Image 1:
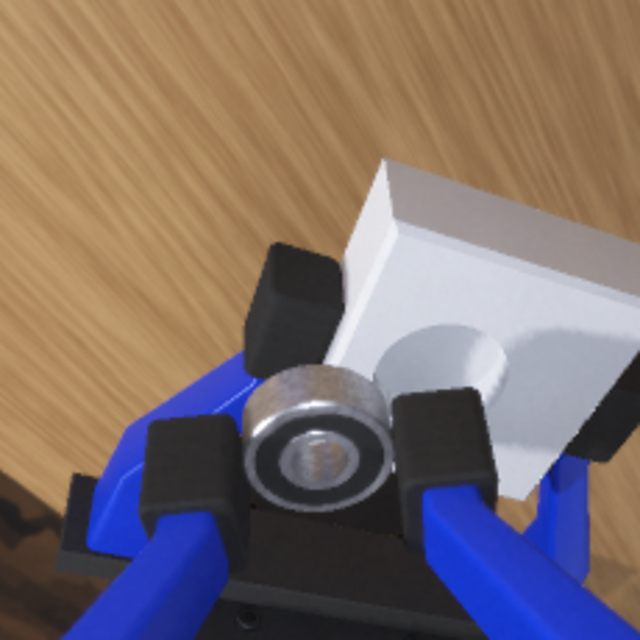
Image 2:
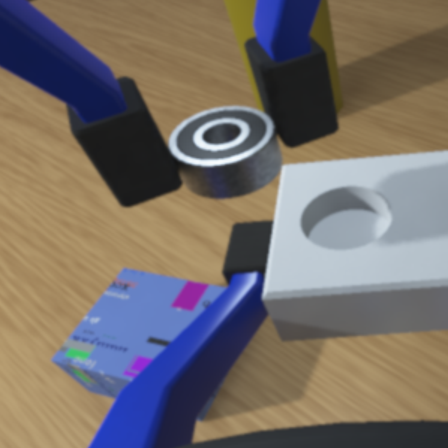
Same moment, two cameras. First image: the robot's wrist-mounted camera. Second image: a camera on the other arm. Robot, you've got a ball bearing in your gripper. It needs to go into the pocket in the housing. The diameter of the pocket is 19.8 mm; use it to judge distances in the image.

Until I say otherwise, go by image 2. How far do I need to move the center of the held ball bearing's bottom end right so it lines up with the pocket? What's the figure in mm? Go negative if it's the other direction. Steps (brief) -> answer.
Leading end at (233, 166), pocket at (346, 216)
Gap along the axis ≈ 15.1 mm
Pushed straight in, it lands at (255, 224)
Its miss has a component of 88.9 px left
Scale that way ≈ 4.7 px/mm
Offset = 88.9 / 4.7 = 18.9 mm
Final answer: 18.9
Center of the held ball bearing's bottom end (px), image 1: (315, 423)
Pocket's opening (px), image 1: (440, 380)
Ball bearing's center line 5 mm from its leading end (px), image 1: (318, 450)
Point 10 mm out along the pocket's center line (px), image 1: (448, 428)
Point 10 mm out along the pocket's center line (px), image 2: (339, 178)
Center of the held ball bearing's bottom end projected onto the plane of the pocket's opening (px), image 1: (312, 348)

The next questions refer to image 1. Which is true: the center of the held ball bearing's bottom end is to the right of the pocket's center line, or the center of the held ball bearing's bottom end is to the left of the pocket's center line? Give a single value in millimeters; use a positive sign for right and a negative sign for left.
-17.5

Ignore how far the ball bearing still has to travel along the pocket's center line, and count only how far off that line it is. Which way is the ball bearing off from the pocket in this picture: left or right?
left
